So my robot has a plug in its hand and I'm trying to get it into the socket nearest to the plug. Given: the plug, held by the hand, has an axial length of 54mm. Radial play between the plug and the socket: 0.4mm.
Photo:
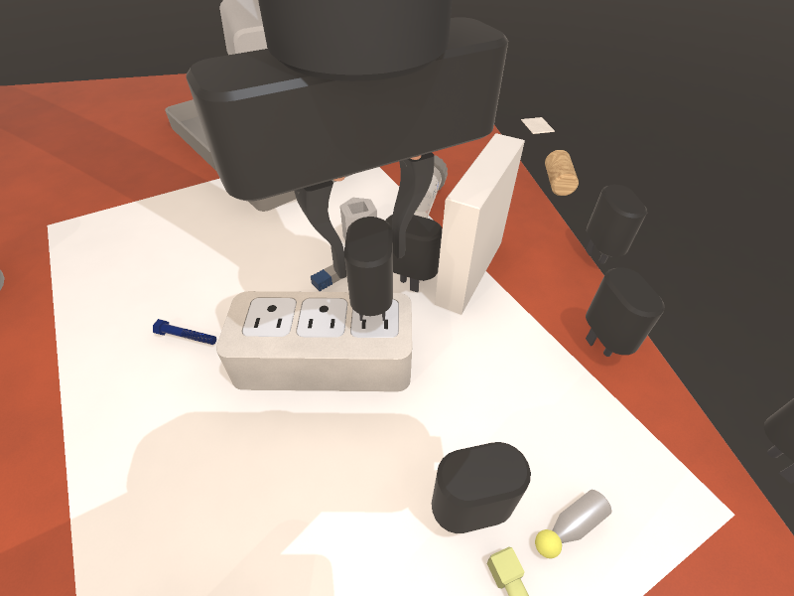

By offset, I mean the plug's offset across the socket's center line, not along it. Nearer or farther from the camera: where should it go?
nearer

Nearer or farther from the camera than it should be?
farther

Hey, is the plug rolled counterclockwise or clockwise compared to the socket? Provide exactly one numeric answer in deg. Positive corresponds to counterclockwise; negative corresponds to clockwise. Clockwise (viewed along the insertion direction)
0

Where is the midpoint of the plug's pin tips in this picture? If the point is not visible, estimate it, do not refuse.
(373, 310)

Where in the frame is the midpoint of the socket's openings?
(375, 317)

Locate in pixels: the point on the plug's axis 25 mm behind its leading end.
(371, 279)

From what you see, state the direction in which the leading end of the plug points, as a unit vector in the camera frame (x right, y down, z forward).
[0.00, 0.68, 0.73]

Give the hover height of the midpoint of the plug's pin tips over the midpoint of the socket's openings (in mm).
4

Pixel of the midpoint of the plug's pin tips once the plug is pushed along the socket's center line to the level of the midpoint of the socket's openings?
(373, 314)

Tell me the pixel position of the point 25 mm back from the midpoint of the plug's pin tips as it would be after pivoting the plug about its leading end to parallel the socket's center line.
(371, 279)
